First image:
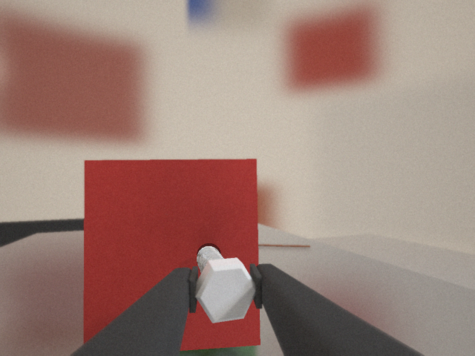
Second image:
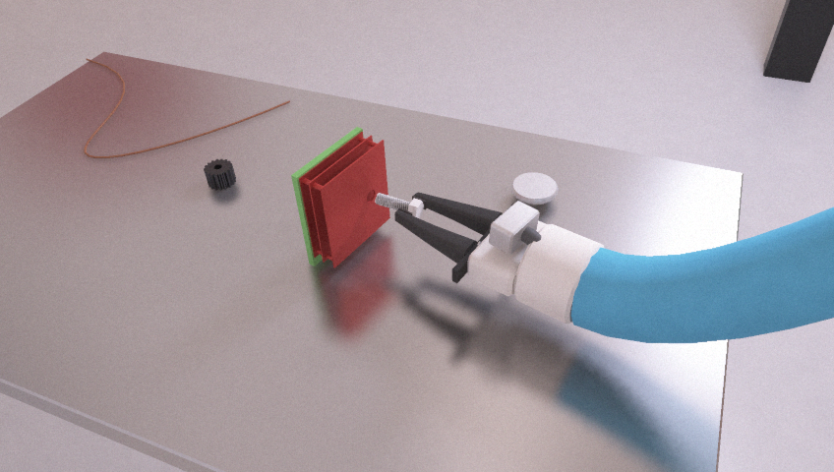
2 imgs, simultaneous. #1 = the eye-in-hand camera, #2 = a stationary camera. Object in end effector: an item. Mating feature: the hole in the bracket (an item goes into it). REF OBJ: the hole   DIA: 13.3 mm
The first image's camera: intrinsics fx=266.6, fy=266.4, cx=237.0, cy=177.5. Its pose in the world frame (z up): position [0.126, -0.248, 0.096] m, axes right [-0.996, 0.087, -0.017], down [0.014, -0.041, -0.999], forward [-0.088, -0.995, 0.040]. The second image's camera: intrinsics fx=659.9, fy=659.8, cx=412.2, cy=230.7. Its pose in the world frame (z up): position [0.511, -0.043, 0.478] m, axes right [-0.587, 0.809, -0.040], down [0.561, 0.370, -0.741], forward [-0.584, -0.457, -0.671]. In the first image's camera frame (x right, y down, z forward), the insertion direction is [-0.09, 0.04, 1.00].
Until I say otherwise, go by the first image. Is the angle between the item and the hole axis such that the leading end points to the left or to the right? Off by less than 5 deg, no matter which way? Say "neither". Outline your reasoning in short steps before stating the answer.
Leading end at x=208, y=257
30 mm back along its center line: x=219, y=277
If it were straight, that would be at x=206, y=277
The difference has a component of 12.8 px to the right
At about 2.56 px/mm, that's 12.8 / 2.56 = 5.0 mm
Its tail end leans asin(5.0 / 30) = 10° that way, so its leading end points to the left
=> Left
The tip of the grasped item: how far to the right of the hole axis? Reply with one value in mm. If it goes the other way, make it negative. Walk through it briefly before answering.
Leading end at x=208, y=257, hole at x=208, y=255
Gap along the axis ≈ 9.0 mm
Pushed straight in, it lands at x=208, y=253
Its miss has a component of 0.3 px to the left
Scale that way ≈ 1.87 px/mm
Offset = 0.3 / 1.87 = 0.2 mm
=> -0.2
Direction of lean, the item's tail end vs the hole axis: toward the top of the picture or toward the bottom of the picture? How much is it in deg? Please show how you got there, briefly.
Leading end at x=208, y=257
30 mm back along its center line: x=219, y=277
If it were straight, that would be at x=206, y=277
The difference has a component of 1.0 px toward the bottom of the picture
At about 2.58 px/mm, that's 1.0 / 2.58 = 0.4 mm
Its tail end leans asin(0.4 / 30) = 1° that way, so its leading end points toward the top of the picture
=> Down, 1 deg
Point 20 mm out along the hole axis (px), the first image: x=207, y=266
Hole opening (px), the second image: x=370, y=196
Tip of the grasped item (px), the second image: x=377, y=198
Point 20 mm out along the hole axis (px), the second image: x=386, y=203
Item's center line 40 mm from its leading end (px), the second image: x=413, y=209
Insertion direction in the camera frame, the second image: [-0.81, -0.37, 0.46]
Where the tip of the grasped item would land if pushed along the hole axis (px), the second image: x=370, y=195
